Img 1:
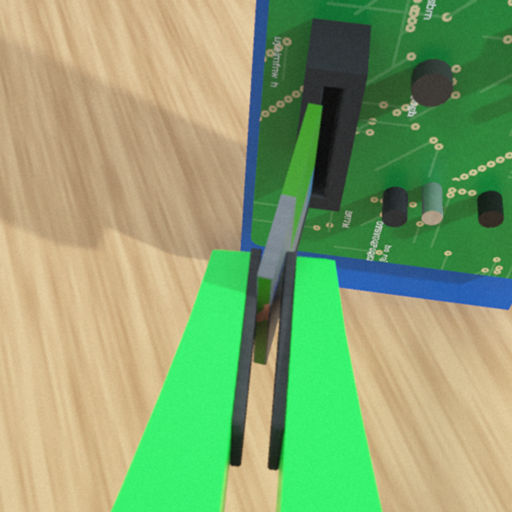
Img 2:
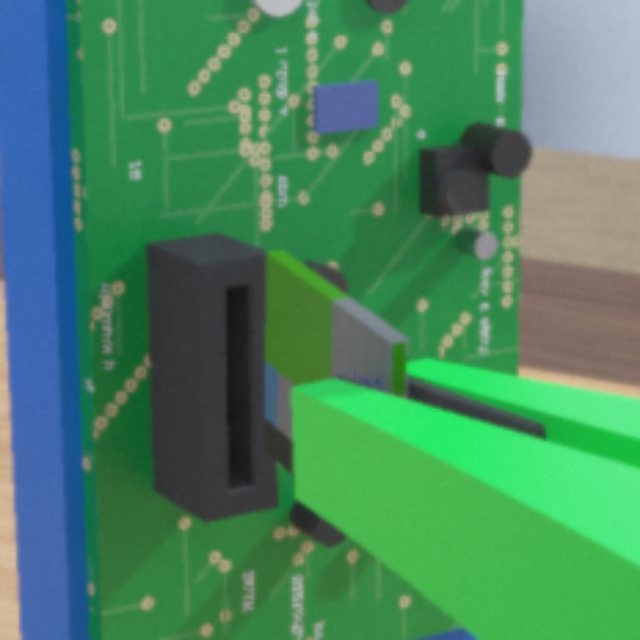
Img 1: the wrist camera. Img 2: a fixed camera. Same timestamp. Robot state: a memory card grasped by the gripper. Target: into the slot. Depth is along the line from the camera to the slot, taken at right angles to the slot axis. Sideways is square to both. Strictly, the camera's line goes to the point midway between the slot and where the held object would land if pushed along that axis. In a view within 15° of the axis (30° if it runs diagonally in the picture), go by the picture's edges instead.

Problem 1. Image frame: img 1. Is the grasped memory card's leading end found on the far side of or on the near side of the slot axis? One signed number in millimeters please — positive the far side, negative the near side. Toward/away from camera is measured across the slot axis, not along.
-8
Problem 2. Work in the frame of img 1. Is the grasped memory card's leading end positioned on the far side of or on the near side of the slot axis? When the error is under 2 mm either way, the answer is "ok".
Near side
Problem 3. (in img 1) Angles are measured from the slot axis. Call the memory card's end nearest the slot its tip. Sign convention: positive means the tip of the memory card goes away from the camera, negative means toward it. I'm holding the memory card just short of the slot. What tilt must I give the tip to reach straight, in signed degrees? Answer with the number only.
4
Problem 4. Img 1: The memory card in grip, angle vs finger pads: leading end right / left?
Right
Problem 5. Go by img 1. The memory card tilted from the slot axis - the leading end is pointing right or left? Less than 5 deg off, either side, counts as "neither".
Right
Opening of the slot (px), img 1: [324, 146]
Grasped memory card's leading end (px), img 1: [308, 159]
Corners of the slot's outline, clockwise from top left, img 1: [323, 87], [343, 89], [324, 197], [307, 195]
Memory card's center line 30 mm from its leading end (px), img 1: [265, 313]
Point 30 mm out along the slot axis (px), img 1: [309, 276]
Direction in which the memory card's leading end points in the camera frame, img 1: [0.25, -0.83, 0.50]
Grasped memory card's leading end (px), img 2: [273, 351]
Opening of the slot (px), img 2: [239, 389]
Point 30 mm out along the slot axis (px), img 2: [372, 455]
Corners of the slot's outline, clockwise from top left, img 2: [225, 289], [250, 285], [253, 486], [229, 491]
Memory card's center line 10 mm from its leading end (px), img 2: [308, 380]
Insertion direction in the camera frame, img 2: [-0.55, -0.22, 0.80]
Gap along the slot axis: 13 mm
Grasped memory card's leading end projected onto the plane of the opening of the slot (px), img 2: [219, 326]
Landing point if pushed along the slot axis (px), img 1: [315, 108]
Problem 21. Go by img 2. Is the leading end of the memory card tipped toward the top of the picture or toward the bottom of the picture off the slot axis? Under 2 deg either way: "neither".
Up
